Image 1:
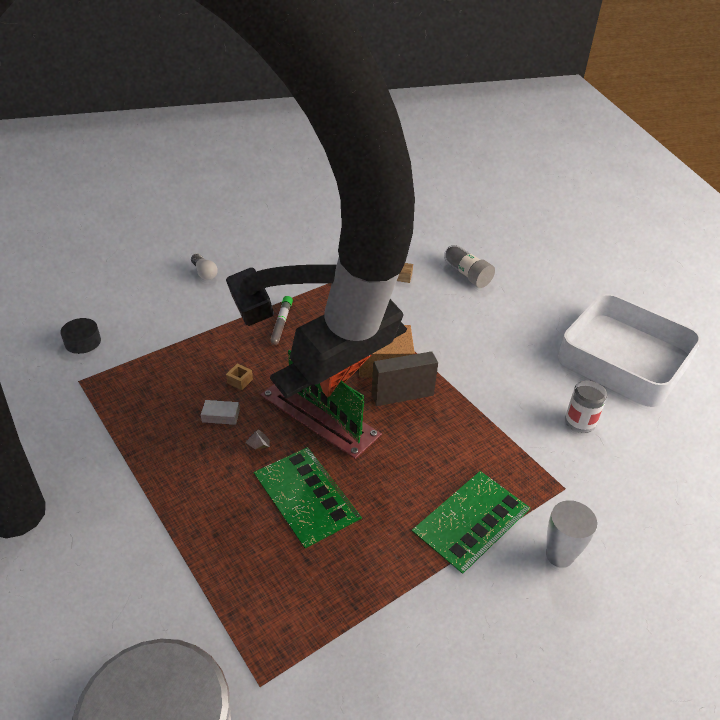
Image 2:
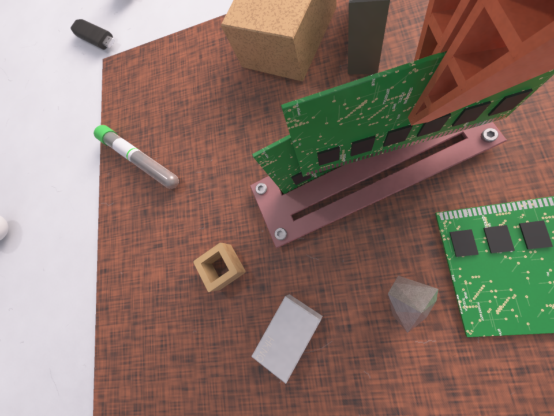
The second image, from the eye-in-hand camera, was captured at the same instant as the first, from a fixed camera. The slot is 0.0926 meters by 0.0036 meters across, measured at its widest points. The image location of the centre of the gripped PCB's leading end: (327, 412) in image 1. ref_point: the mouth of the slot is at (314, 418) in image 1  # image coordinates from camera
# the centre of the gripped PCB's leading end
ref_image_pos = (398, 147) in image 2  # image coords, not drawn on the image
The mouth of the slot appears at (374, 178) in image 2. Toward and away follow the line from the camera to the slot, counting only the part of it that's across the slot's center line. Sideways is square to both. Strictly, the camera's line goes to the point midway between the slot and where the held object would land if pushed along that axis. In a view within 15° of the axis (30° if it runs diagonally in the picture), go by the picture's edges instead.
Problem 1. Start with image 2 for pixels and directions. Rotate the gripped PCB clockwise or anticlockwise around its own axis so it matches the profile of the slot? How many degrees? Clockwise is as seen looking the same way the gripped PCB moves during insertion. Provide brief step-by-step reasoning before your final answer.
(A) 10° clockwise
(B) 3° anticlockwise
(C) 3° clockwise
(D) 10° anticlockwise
Across its bottom, its midline runs from (307, 174) to (499, 118)
Matched to the slot, that would run from (312, 188) to (489, 104)
So it's rolled about 10° clockwise
Final answer: D

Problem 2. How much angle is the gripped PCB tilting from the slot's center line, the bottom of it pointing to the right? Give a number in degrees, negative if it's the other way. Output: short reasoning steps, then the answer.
Bottom at (398, 147)
10 mm back along its center line: (404, 136)
If it were straight, that would be at (403, 137)
The difference has a component of 0.7 px to the right
At about 2.52 px/mm, that's 0.7 / 2.52 = 0.3 mm
Its top leans asin(0.3 / 10) = 2° that way, so its bottom points to the left
Final answer: -2

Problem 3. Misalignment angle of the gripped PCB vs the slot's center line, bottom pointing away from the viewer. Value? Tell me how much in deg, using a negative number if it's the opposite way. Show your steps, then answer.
Bottom at (398, 147)
10 mm back along its center line: (404, 136)
If it were straight, that would be at (403, 137)
The difference has a component of 1.0 px away from the viewer
At about 2.26 px/mm, that's 1.0 / 2.26 = 0.4 mm
Its top leans asin(0.4 / 10) = 2° that way, so its bottom points toward the viewer
Final answer: -2

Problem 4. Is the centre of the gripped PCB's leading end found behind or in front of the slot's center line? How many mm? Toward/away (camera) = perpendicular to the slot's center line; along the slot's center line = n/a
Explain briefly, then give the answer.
Image 2: bottom at (398, 147), slot at (374, 178)
Image 1: bottom at (327, 412), slot at (314, 418)
Let g be the gap along the axis, d the offset away from image 2's camera, and s the offset to the right in image 2
s ≈ 4.9 mm
In image 2 it looks 16.0 mm out along the axis: 0.32 g + 0.95 d - 0.05 s = 16.0
In image 1 it looks 5.1 mm out along the axis: 0.68 g - 0.01 d - 0.74 s = 5.1
Solving: g = 13.0 mm, d = 12.7 mm
Final answer: 12.7 mm behind

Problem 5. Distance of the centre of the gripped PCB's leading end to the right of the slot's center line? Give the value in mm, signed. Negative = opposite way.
4.9

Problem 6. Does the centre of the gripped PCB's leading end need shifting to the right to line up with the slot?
No
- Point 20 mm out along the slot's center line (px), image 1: (313, 403)
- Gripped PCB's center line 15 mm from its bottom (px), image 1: (328, 401)
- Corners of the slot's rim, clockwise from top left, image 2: (291, 214), (462, 132), (466, 138), (294, 220)
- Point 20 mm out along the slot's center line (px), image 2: (379, 163)
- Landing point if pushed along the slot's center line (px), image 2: (393, 158)
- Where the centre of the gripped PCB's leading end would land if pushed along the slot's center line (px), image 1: (327, 422)
